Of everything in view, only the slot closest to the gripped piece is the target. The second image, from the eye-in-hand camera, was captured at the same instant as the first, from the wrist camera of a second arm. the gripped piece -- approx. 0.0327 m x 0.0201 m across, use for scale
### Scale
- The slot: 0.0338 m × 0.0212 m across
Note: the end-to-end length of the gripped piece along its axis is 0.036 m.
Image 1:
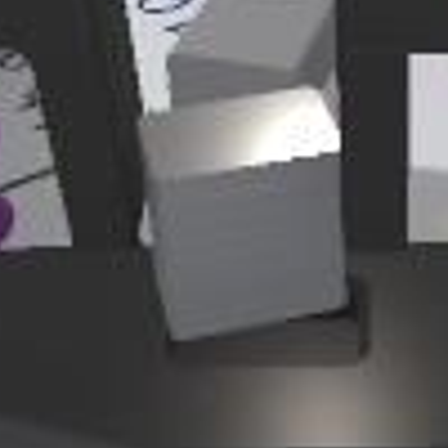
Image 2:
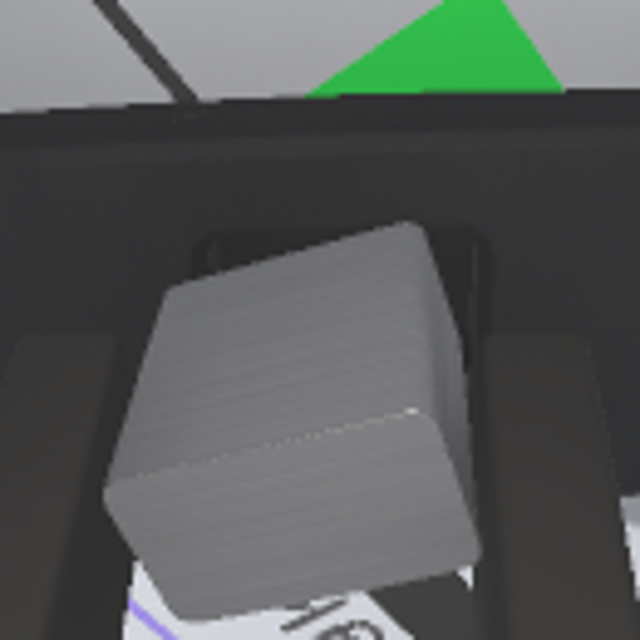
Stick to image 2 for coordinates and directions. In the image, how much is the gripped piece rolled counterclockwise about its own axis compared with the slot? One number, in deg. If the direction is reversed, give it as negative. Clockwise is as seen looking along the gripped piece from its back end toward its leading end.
15
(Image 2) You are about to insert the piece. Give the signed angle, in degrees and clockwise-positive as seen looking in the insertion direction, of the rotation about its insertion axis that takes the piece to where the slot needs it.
+15°
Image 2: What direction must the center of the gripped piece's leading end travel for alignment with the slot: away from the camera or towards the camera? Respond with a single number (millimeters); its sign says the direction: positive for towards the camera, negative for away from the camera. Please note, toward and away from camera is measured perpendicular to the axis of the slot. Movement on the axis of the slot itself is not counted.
-1.8
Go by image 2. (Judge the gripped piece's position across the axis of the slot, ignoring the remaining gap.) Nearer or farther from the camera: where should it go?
farther
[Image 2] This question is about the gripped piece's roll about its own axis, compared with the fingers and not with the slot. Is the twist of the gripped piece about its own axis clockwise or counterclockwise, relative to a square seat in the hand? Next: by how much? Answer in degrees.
17° counterclockwise
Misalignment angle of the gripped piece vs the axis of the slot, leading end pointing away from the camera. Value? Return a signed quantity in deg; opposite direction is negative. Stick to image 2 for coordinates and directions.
0
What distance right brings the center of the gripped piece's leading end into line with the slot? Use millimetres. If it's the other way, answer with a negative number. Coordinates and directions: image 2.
3.6
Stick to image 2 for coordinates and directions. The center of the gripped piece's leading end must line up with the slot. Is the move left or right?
right
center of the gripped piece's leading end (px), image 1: (250, 288)
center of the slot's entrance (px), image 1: (269, 319)
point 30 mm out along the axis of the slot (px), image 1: (261, 194)
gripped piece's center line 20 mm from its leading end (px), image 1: (244, 205)
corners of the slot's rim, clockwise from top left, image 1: (184, 283), (359, 280), (360, 358), (174, 361)
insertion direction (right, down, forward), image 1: [0.00, 0.80, 0.60]
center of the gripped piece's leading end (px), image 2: (313, 324)
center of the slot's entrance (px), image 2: (343, 314)
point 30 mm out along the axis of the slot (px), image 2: (334, 466)
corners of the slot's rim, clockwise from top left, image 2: (202, 244), (478, 236), (475, 379), (220, 385)
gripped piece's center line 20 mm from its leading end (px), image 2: (303, 425)
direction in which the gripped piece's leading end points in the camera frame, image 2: [0.01, -0.51, 0.86]
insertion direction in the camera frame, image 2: [0.01, -0.51, 0.86]
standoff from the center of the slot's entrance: 5.7 mm
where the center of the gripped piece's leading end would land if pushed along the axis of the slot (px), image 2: (315, 300)
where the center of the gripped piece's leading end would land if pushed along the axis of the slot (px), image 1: (252, 311)
